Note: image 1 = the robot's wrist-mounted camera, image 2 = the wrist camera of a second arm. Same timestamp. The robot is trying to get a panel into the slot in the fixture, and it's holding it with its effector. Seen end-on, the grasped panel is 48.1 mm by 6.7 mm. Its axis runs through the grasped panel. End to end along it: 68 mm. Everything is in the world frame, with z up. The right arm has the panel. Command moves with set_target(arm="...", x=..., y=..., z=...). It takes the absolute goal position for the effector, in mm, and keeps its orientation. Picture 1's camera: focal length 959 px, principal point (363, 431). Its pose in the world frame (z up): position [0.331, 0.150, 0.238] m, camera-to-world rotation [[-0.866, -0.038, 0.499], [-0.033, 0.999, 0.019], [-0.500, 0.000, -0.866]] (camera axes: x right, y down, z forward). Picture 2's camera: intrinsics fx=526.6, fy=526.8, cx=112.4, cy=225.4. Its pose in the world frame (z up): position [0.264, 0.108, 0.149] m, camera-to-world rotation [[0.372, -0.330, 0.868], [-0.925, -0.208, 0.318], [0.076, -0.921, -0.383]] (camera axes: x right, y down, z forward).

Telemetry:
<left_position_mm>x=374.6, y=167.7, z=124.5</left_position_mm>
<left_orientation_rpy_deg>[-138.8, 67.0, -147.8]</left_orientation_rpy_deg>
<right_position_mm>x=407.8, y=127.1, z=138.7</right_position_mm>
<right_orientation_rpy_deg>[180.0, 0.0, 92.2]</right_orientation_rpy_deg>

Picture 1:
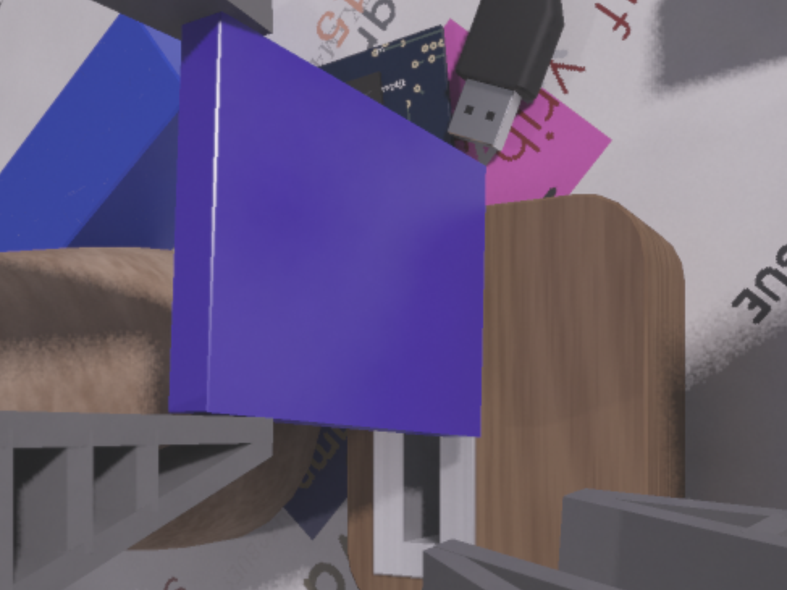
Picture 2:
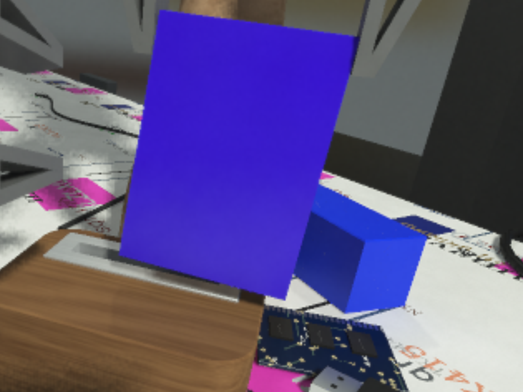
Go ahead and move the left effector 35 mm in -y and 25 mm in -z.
set_target(arm="left", x=374.6, y=132.7, z=99.5)
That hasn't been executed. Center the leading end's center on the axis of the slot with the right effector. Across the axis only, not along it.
set_target(arm="right", x=419.5, y=147.2, z=138.7)
